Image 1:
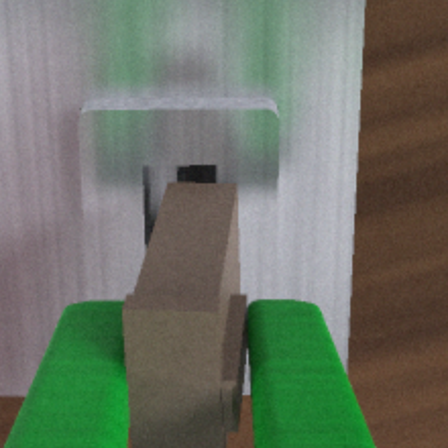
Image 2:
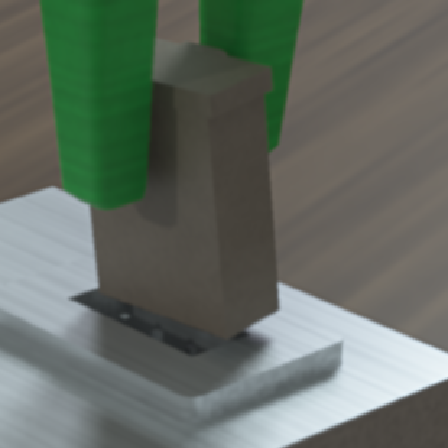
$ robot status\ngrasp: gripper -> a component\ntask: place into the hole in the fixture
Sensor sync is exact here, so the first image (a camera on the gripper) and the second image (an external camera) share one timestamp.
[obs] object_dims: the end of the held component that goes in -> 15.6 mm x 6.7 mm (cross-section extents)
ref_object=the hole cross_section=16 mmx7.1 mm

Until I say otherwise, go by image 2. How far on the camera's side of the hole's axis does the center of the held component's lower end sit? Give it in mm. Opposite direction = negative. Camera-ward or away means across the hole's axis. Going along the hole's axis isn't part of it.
-0.8

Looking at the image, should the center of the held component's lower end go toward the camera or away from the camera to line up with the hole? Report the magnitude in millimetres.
toward, 0.8 mm

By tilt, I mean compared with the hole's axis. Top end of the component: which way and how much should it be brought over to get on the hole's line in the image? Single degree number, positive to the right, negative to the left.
6°

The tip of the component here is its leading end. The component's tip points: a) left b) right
b

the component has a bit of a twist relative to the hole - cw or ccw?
ccw

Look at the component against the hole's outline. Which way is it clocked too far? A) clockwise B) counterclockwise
B

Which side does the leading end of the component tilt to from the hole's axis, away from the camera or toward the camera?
away

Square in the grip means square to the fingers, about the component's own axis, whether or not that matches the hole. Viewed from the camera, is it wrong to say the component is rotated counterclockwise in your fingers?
No

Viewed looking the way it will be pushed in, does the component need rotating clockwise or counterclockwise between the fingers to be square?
clockwise
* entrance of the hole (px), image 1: [180, 237]
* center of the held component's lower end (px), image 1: [205, 253]
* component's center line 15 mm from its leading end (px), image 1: [187, 346]
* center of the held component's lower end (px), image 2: [188, 304]
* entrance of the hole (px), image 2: [157, 315]
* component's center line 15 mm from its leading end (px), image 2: [173, 146]
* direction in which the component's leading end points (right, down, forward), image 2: [0.14, 0.88, 0.45]
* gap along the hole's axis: 0.9 mm
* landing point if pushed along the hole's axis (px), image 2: [187, 313]
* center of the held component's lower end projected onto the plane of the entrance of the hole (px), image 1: [205, 248]

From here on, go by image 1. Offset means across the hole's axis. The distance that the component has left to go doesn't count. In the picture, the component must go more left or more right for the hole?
More left

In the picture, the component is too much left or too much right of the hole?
Too much right

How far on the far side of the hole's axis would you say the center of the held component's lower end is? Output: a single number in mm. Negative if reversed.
1.2

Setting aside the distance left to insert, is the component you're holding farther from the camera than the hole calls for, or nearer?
Farther
